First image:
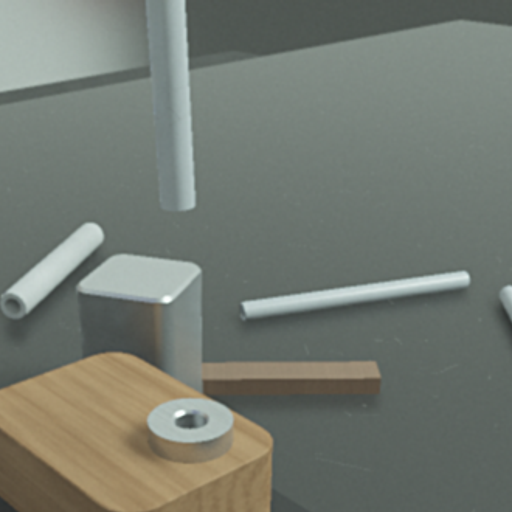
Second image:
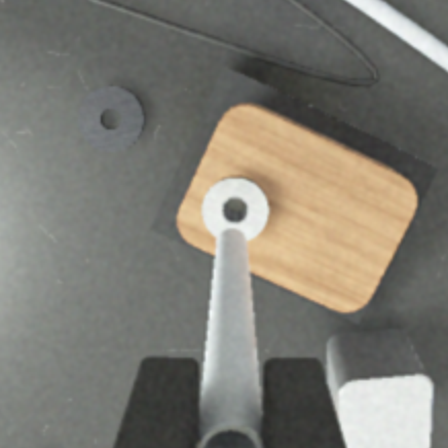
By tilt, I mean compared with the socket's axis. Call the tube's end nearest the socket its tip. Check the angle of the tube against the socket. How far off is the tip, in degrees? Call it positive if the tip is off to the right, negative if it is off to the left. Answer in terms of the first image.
+2°
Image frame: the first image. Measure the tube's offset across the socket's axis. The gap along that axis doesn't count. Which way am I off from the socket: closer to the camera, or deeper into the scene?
Closer to the camera.
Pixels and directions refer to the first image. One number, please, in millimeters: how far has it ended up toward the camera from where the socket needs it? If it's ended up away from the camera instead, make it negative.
+2 mm
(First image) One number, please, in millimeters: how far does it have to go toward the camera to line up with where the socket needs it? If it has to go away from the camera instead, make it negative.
-2 mm
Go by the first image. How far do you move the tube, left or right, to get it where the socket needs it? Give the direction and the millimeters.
2 mm right
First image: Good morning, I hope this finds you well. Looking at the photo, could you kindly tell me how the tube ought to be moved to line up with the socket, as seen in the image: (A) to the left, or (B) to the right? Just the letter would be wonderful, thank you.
B
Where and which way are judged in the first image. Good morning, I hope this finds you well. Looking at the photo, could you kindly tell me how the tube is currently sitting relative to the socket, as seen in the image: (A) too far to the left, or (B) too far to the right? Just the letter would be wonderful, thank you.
A
